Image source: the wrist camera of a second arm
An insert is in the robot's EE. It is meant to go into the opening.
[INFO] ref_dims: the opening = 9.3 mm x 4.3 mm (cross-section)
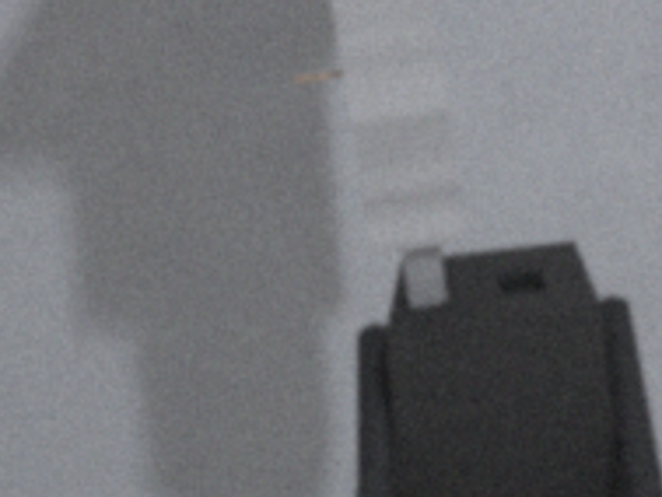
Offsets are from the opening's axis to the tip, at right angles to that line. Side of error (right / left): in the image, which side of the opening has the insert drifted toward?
Left

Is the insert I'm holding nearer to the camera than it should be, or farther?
It's nearer than it should be.

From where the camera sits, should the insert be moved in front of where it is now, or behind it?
behind

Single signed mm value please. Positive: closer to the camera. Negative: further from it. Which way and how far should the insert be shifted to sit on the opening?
-3

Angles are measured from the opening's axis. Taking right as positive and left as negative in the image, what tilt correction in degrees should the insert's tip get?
-3°
